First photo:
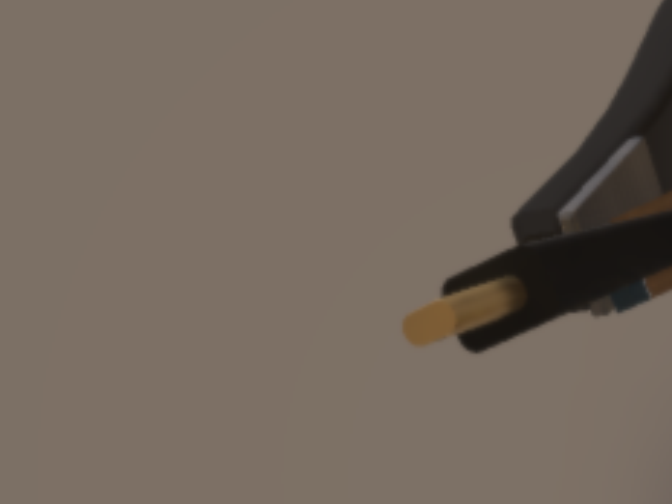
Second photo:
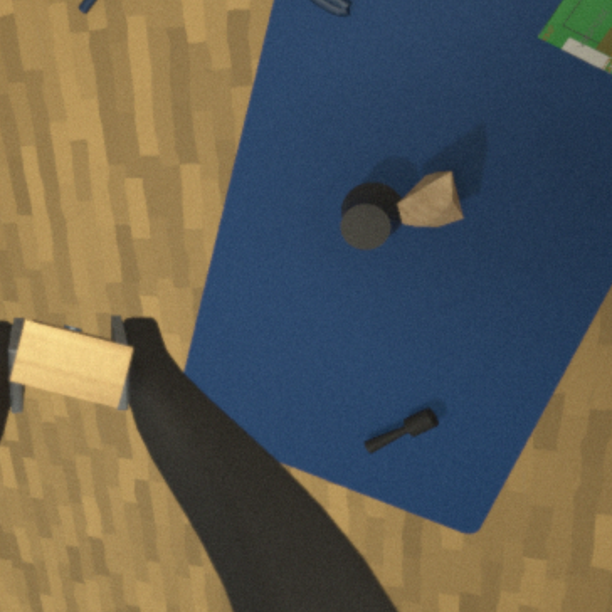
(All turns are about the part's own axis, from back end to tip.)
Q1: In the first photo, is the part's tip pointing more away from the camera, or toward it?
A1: toward
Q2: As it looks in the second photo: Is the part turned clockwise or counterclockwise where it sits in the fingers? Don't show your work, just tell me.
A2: clockwise
